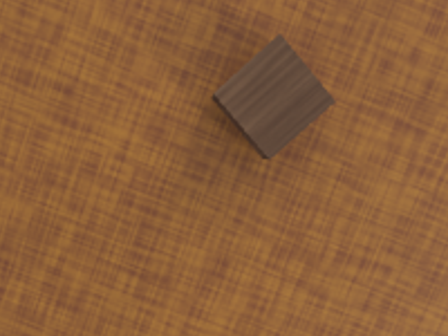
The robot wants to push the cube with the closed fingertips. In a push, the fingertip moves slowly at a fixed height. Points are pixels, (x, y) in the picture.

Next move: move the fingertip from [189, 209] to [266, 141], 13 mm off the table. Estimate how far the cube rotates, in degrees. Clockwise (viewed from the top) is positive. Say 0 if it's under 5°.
-25
